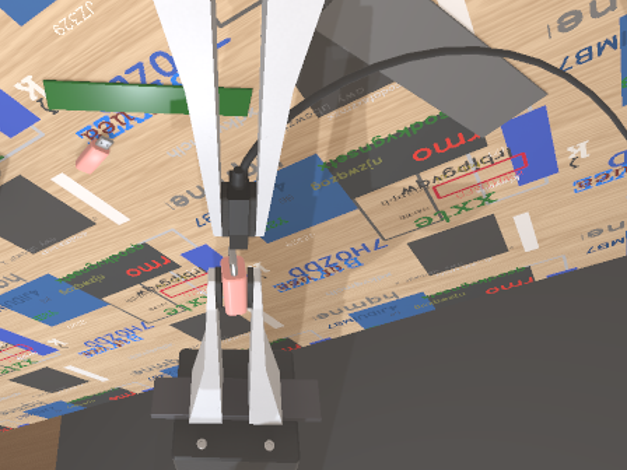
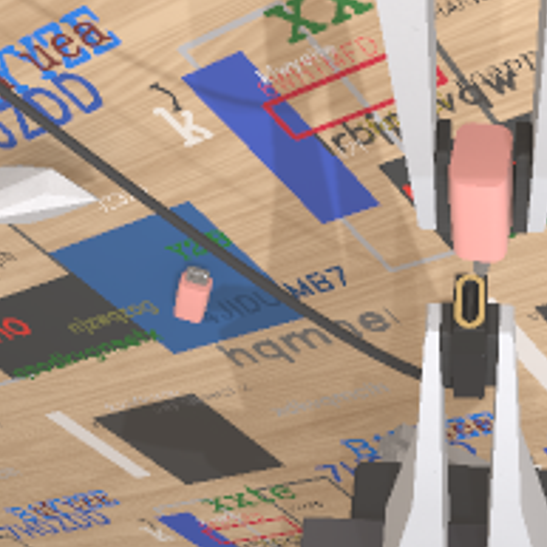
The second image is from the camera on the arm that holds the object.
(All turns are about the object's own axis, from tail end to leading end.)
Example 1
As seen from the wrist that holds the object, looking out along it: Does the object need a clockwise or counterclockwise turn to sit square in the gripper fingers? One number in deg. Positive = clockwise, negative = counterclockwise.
-7
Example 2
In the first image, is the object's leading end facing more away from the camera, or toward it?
Toward
